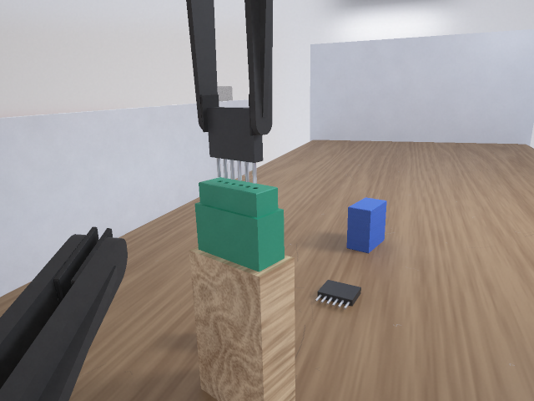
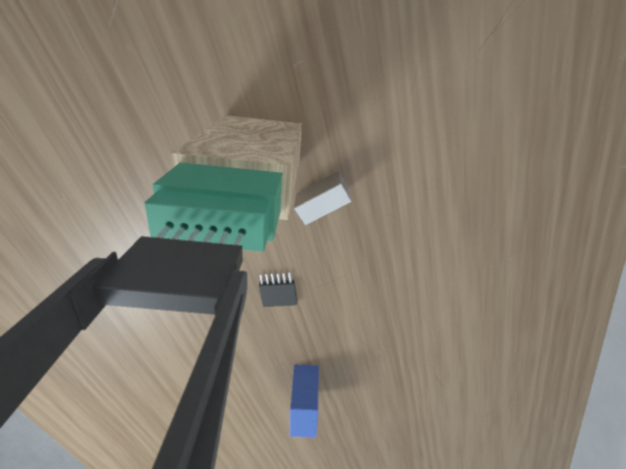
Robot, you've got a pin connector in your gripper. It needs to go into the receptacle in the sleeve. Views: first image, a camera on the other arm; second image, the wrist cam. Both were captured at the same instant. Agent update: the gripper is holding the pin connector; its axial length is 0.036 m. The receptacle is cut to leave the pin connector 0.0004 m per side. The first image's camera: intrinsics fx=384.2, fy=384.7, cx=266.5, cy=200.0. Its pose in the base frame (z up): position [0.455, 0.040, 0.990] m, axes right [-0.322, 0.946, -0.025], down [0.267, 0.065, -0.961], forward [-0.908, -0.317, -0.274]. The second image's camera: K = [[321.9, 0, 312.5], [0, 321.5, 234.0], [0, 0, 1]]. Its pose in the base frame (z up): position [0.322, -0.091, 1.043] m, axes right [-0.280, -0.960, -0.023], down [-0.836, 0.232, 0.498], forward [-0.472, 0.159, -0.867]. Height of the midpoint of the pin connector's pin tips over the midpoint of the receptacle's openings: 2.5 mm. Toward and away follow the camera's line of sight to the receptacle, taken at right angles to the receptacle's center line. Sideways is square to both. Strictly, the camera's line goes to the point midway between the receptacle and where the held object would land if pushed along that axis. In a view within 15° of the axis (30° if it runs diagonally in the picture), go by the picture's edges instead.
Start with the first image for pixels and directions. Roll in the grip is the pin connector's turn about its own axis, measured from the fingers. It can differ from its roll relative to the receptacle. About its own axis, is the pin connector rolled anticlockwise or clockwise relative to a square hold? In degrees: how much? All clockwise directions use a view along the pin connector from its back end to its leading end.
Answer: 0 degrees
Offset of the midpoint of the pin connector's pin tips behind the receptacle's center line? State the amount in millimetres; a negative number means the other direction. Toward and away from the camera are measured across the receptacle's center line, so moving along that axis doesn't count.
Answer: 0.0
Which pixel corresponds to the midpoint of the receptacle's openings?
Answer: [236, 184]
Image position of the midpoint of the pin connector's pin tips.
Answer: [236, 179]
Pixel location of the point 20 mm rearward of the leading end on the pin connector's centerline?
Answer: [234, 140]
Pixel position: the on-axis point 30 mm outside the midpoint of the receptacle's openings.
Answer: [233, 124]
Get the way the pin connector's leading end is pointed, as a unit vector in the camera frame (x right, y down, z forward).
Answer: [0.03, 0.96, 0.27]
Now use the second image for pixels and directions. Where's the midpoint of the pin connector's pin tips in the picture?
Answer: [203, 232]
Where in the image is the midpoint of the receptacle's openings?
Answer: [206, 228]
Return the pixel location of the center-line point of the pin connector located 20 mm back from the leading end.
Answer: [182, 265]
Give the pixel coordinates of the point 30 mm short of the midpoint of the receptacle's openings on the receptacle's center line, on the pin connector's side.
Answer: [171, 281]
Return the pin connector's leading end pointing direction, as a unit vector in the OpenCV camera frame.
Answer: [0.02, -0.50, 0.87]
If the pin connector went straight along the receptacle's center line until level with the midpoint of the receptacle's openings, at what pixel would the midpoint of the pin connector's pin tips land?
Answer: [206, 228]
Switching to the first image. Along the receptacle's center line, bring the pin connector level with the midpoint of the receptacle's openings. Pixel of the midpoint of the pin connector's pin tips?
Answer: [236, 184]
